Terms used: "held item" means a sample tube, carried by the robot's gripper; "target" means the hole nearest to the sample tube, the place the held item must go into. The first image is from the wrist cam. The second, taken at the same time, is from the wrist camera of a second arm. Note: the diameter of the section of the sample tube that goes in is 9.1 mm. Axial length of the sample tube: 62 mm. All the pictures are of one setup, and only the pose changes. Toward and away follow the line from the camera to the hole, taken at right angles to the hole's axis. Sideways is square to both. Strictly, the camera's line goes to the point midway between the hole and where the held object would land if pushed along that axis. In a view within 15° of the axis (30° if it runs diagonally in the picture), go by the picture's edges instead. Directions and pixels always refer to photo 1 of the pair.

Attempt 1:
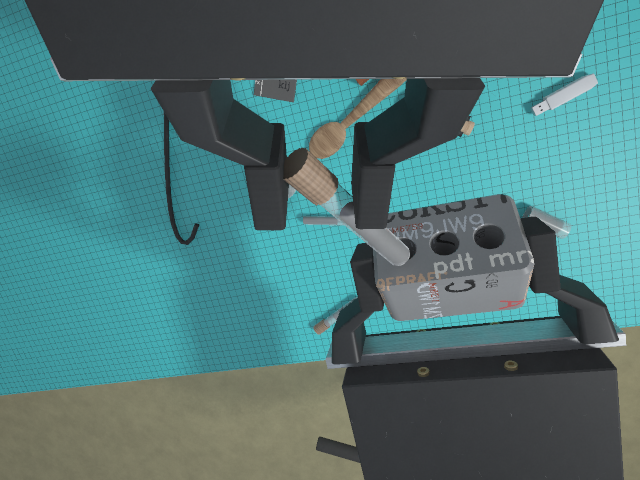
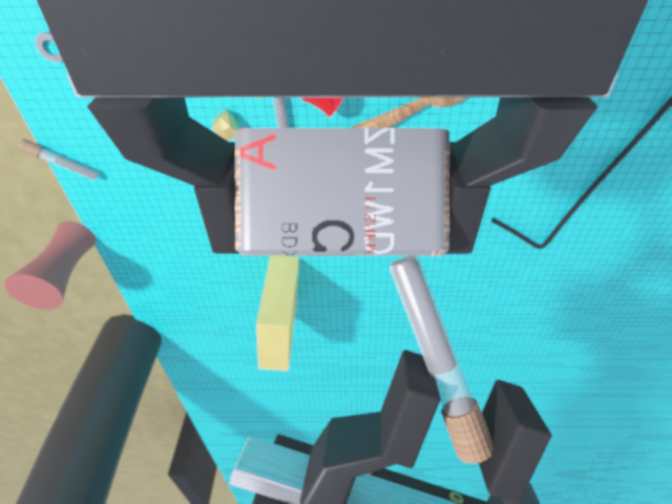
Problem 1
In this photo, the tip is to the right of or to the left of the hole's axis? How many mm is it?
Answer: 1.4 mm left
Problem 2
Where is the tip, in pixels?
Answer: (400, 256)
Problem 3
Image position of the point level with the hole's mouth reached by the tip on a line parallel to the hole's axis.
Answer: (401, 258)
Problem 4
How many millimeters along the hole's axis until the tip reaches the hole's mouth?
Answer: 1.9 mm

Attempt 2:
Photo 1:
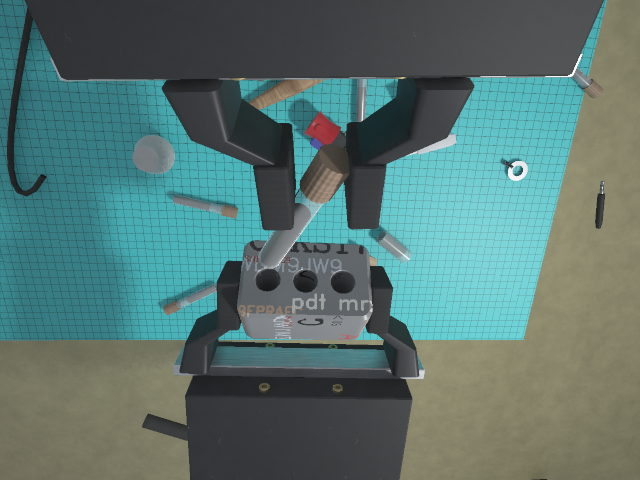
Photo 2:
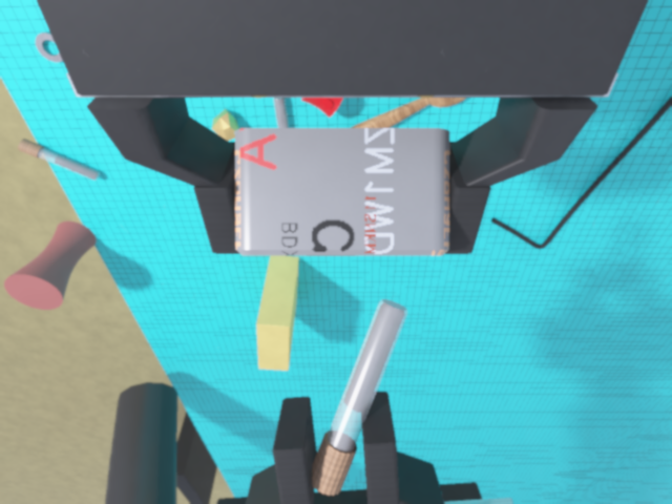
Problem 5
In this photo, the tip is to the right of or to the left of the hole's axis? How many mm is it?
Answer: 1.1 mm right
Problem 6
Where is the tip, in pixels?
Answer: (268, 259)
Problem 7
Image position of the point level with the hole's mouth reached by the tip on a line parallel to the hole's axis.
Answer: (270, 275)
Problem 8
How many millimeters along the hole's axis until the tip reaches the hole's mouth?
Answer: 15.9 mm

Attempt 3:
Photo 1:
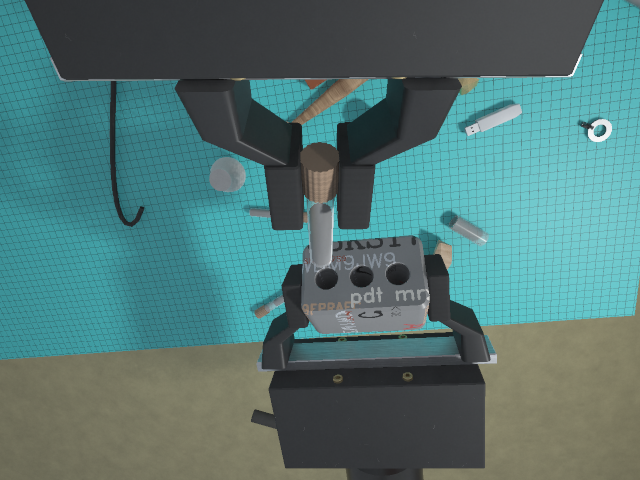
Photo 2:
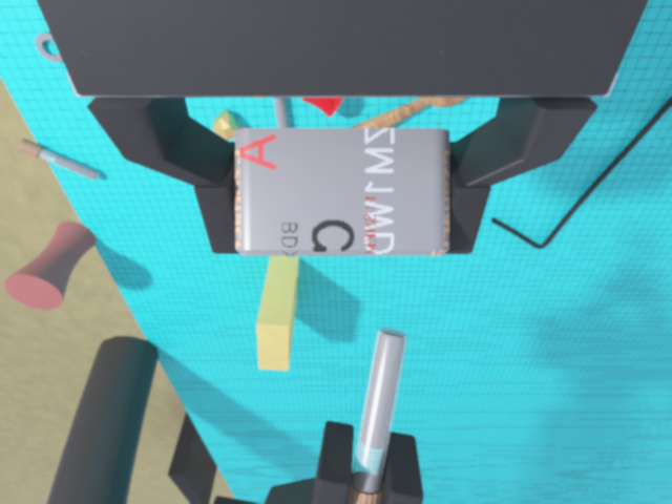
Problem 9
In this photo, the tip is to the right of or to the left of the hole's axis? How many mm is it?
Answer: 1.1 mm right
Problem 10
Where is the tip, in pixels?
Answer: (321, 258)
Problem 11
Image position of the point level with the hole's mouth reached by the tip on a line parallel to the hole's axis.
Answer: (329, 280)
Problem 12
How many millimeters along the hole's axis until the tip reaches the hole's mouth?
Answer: 23.7 mm

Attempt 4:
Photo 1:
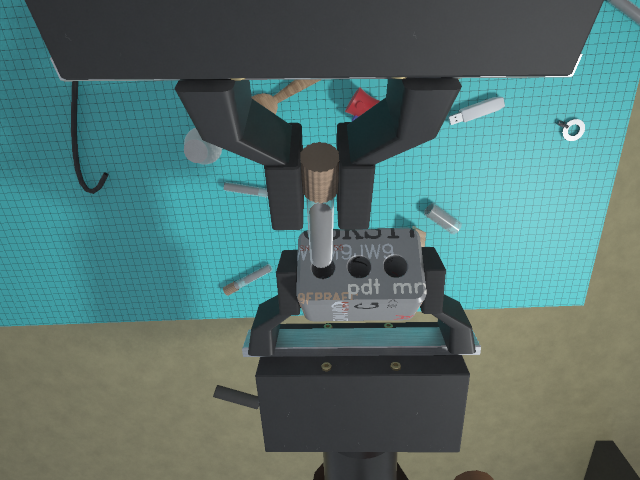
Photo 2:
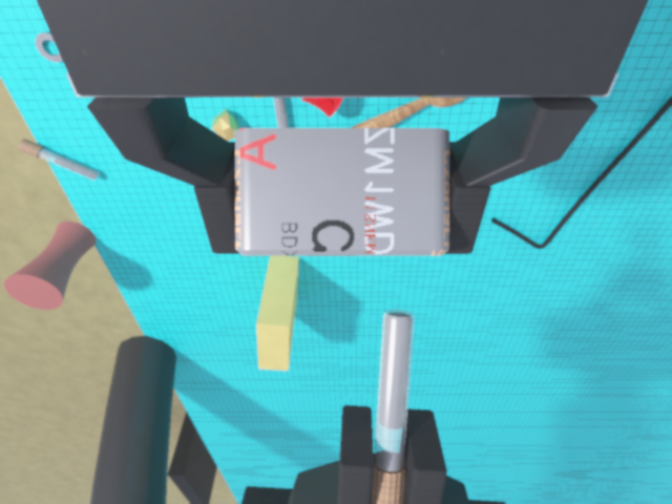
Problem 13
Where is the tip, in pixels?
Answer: (321, 258)
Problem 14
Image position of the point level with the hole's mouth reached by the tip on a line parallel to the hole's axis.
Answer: (323, 273)
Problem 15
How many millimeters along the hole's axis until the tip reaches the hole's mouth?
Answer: 17.5 mm
